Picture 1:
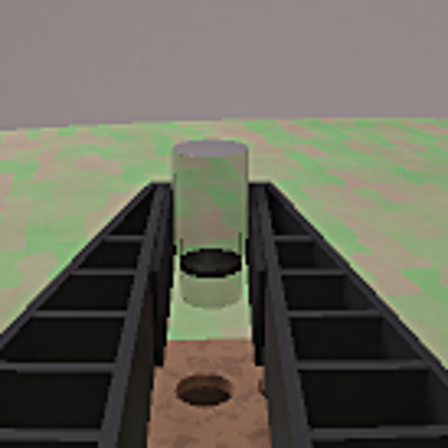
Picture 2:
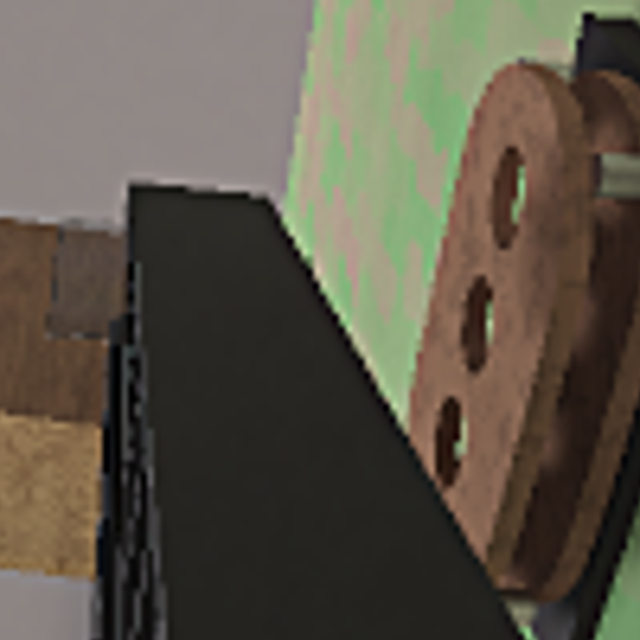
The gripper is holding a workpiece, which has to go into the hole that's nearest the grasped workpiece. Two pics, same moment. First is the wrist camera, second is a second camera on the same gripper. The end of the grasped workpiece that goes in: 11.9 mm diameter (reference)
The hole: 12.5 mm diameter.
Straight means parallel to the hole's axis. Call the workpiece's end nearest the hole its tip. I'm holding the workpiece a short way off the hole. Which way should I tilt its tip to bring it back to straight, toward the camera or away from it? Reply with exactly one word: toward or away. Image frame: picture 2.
away
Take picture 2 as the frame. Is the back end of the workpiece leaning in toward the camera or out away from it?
away
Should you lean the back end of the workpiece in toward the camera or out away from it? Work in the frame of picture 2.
toward
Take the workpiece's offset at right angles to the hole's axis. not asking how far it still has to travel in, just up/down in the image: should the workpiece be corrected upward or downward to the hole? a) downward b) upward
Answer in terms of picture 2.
a
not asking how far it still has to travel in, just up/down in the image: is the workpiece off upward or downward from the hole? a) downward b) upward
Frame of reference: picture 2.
b
